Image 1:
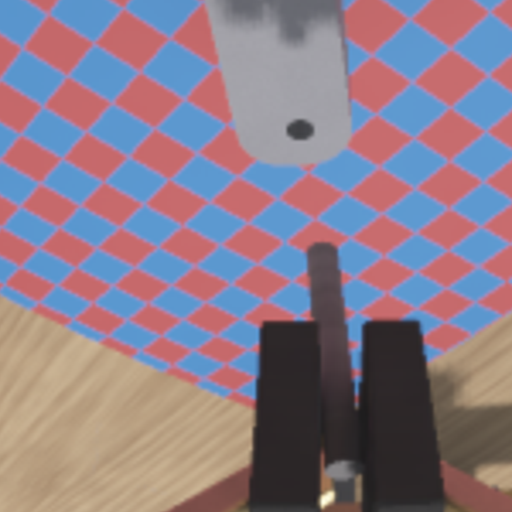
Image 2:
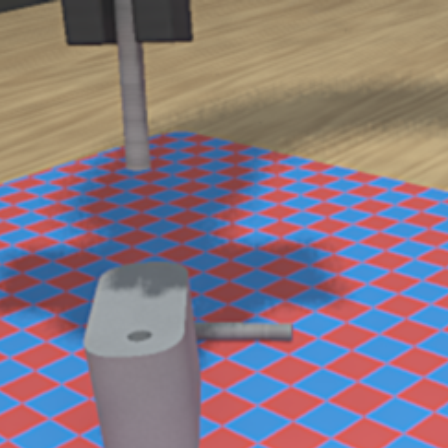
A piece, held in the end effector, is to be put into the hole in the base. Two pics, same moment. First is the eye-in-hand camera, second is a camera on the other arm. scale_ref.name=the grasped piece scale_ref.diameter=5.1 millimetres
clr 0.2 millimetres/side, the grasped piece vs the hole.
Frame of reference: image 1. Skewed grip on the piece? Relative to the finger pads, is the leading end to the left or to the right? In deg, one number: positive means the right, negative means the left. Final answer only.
-4

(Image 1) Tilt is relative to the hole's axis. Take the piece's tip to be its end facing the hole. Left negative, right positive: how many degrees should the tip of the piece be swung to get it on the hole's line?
4°

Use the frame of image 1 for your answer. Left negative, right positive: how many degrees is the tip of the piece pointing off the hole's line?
-4°

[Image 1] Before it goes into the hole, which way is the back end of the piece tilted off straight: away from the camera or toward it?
The back end is tilted 4° toward the camera.

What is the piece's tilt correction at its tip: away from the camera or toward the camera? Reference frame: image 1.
The tip needs 4° toward the camera.

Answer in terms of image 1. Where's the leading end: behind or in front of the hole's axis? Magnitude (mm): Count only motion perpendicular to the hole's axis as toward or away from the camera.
in front, 7 mm

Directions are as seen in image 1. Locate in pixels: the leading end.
(322, 252)

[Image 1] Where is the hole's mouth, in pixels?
(300, 130)

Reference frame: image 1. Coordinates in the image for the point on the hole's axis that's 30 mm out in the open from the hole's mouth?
(298, 246)

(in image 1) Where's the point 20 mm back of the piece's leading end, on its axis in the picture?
(332, 351)

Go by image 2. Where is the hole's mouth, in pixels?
(139, 335)

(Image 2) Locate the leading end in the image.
(138, 167)

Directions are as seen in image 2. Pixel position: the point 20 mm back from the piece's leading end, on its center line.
(131, 68)

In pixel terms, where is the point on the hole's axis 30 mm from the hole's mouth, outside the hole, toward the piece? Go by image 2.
(119, 209)

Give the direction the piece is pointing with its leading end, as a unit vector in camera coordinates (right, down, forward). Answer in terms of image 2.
[-0.03, 0.87, 0.50]

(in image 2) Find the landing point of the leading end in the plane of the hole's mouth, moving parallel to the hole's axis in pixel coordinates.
(161, 322)

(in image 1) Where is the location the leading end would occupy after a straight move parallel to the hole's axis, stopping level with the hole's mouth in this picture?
(320, 104)

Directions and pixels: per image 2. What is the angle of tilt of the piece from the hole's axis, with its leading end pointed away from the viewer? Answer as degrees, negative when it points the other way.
-3

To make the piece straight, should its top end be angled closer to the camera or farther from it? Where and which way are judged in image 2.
It should be angled closer to the camera.
